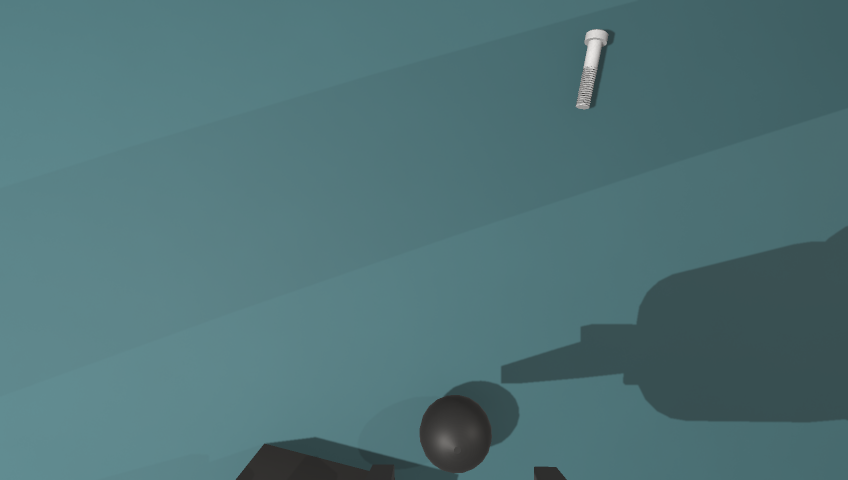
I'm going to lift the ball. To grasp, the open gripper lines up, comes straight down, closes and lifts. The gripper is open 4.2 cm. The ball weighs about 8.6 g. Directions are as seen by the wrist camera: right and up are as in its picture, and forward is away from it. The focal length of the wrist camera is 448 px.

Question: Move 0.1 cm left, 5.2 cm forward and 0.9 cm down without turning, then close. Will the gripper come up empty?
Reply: No.
